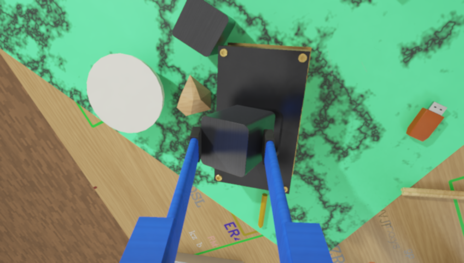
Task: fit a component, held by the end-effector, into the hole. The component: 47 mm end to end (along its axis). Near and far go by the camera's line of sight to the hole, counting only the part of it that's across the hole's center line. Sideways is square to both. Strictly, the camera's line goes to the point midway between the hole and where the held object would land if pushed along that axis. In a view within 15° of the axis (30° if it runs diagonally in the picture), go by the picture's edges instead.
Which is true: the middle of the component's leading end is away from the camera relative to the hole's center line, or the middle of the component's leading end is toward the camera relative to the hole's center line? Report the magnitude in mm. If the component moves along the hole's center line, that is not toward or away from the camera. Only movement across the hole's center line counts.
toward, 9 mm
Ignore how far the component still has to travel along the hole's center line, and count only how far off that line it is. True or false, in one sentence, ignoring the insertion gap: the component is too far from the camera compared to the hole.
False, it is not too far from the camera.
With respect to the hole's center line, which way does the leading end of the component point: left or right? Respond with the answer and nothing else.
right
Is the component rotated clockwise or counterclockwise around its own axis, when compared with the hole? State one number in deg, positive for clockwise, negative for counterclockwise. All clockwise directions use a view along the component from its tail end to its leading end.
0
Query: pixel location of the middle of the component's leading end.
[252, 129]
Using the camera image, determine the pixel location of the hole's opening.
[255, 132]
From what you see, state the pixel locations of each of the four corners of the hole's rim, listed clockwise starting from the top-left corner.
[233, 106], [282, 112], [276, 157], [231, 150]
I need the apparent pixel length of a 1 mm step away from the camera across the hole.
1.0
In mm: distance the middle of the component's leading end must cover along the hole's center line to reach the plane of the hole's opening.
Hard to tell from this far: probably 0 to 26 mm. A closer look would help.
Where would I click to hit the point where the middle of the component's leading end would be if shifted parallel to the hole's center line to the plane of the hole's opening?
[256, 122]
